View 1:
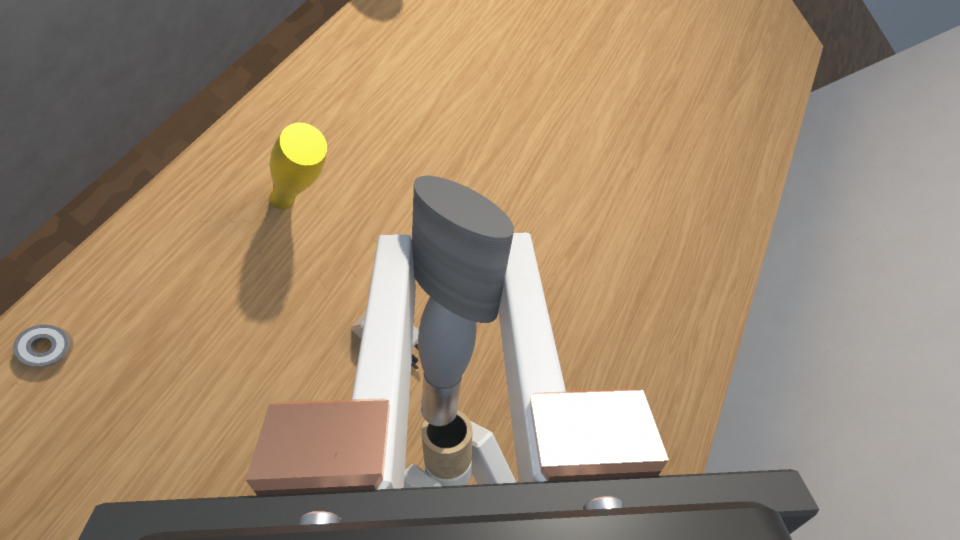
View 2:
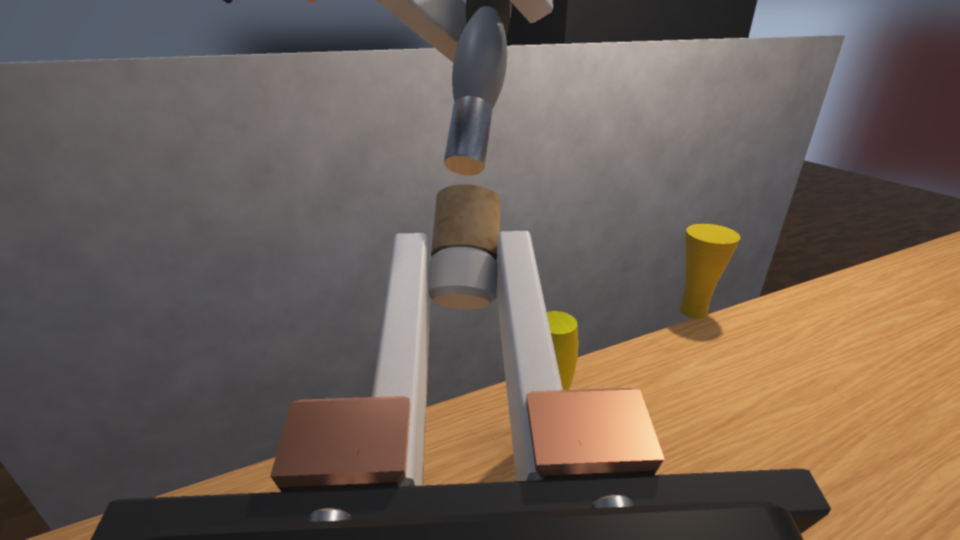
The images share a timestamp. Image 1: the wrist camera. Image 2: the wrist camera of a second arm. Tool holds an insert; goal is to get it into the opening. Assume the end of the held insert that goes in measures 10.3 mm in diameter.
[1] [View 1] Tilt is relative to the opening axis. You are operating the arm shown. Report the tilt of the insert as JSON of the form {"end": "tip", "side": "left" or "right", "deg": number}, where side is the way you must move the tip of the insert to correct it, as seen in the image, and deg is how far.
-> {"end": "tip", "side": "right", "deg": 6}
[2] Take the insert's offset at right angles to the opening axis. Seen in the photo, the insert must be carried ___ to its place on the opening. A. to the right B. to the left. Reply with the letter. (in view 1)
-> A
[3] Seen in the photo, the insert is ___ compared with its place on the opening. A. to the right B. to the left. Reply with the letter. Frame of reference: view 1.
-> B
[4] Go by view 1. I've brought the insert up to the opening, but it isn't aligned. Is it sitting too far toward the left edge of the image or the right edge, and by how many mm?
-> The left edge, 2.0 mm
